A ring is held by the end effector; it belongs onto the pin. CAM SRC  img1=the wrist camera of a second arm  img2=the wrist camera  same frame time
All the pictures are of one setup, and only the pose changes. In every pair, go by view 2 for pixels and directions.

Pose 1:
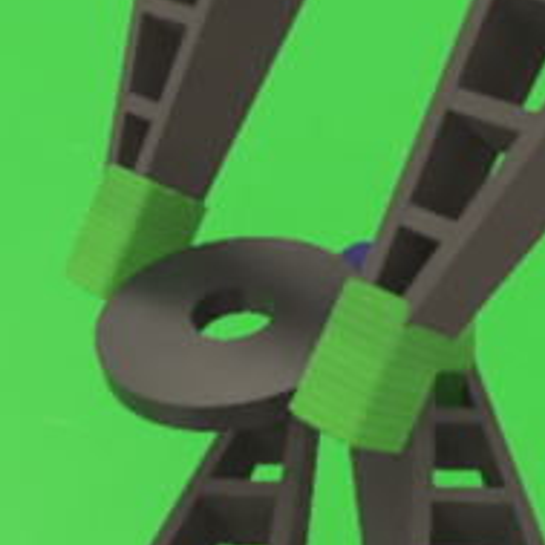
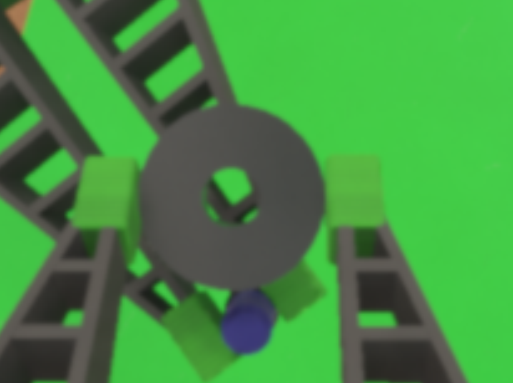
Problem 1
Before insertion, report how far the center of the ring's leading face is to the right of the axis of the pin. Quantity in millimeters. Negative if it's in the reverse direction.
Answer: -2

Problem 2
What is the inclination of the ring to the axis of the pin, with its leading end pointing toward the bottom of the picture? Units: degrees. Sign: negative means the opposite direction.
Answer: 0

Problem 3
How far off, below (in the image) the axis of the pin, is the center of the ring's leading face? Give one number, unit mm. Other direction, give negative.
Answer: -28
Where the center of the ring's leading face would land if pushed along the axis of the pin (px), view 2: [234, 195]
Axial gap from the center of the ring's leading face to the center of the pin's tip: 3 mm

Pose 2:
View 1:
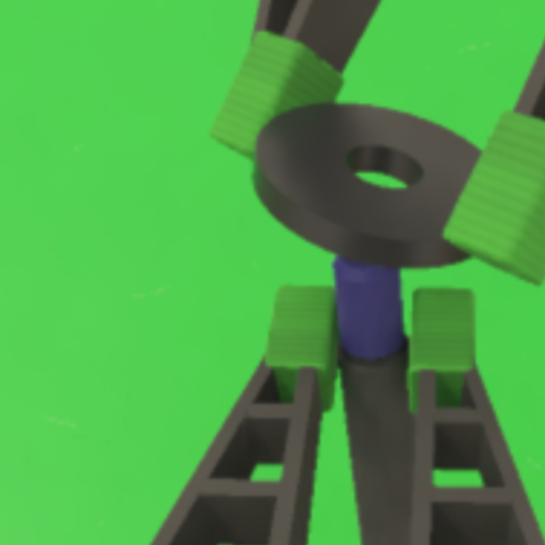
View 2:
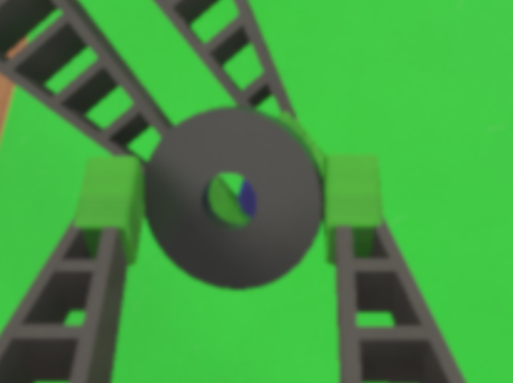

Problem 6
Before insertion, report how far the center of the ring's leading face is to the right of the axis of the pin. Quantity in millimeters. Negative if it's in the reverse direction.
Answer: -5

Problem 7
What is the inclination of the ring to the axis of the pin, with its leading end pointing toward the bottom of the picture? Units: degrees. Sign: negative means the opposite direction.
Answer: -10

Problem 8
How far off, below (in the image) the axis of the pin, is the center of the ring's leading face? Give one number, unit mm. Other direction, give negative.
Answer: -1
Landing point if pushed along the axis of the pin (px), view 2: [240, 193]
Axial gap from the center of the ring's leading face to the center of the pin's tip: 13 mm

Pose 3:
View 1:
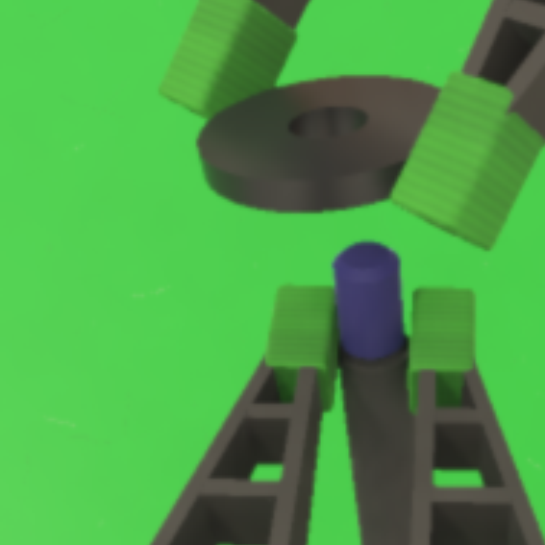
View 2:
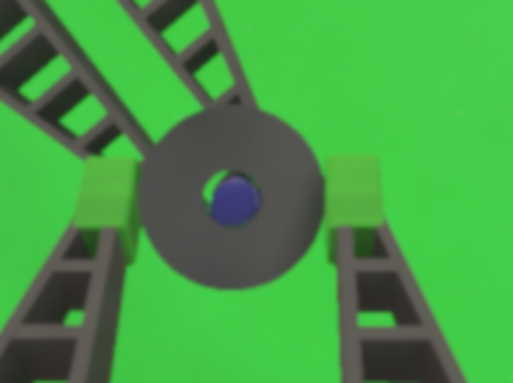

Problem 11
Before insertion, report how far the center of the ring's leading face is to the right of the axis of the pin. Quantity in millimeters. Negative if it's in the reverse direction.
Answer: 0

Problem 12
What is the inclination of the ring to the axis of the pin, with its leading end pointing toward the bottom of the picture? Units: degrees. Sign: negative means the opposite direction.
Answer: -2

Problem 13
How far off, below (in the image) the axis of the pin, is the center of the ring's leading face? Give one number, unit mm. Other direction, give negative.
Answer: -4
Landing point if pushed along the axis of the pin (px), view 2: [235, 188]
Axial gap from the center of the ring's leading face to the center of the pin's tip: 19 mm
